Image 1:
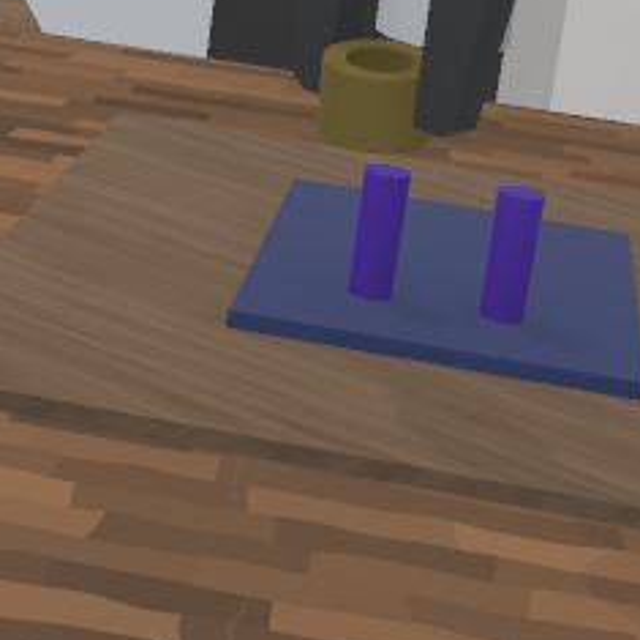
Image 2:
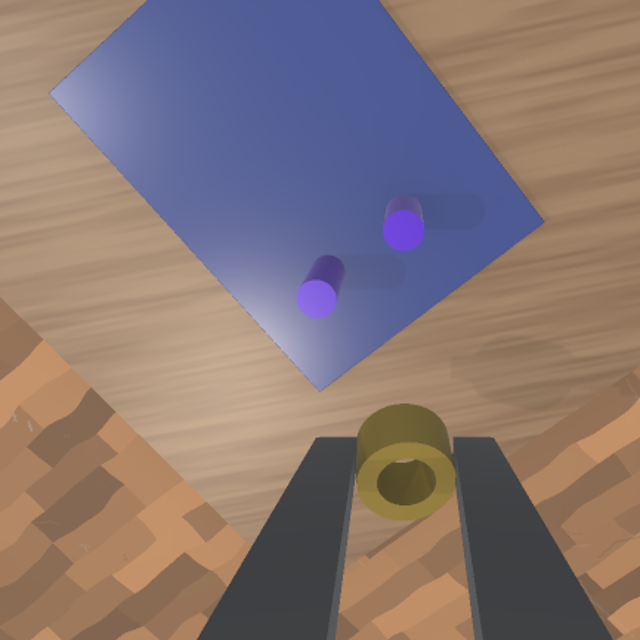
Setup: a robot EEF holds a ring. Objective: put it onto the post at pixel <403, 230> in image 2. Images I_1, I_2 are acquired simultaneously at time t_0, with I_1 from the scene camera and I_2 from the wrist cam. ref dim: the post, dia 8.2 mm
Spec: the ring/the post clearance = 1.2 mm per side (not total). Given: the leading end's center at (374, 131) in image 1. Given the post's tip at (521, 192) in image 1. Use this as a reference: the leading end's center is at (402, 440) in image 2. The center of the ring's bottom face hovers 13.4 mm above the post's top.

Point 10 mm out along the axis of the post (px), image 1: (531, 135)
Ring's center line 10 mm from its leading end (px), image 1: (379, 71)
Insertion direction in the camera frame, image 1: [-0.12, 0.97, 0.22]
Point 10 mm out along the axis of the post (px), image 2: (403, 241)
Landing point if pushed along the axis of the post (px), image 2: (402, 410)
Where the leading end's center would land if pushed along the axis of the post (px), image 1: (362, 213)
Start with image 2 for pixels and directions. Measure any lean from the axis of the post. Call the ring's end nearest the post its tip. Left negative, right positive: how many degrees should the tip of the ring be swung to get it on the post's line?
3.8°
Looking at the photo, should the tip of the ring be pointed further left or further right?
It should be pointed further right.
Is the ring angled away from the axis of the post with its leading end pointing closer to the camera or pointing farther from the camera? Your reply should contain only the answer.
Closer
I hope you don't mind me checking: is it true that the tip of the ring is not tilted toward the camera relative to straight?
No
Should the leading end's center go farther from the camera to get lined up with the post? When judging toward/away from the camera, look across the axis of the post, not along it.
No
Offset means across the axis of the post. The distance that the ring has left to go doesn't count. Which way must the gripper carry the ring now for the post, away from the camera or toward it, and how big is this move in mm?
Toward the camera, 39 mm.
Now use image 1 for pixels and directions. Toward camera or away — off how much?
30 mm toward the camera.
